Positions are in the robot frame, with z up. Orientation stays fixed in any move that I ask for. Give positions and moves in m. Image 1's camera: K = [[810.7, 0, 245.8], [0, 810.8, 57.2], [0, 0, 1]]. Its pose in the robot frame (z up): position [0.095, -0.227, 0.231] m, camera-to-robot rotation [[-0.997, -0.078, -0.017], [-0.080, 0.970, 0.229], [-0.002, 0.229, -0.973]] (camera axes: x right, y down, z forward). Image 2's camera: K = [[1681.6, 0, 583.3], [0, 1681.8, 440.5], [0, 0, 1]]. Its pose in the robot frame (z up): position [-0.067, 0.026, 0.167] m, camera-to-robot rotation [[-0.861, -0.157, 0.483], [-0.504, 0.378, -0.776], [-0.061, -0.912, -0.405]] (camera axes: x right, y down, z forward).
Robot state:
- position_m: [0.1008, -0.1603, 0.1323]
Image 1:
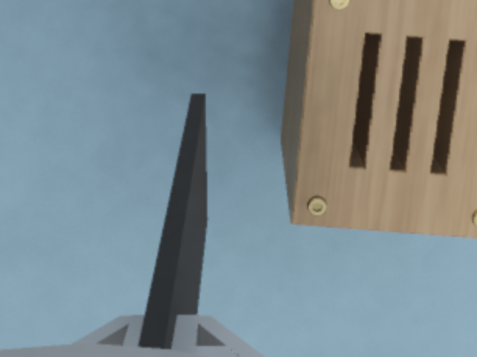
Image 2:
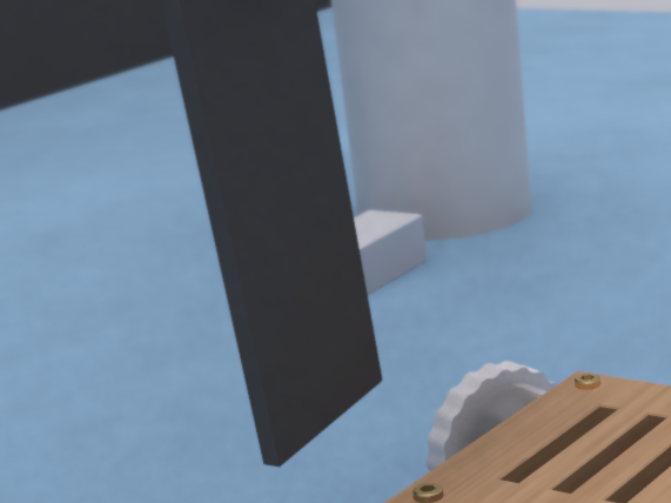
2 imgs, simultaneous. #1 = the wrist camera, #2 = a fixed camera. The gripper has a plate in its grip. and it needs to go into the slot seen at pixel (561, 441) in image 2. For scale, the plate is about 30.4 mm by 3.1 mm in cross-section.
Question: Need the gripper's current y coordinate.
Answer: -0.1603
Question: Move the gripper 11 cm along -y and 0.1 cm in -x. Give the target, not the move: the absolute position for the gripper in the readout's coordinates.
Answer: [0.0998, -0.2703, 0.1323]
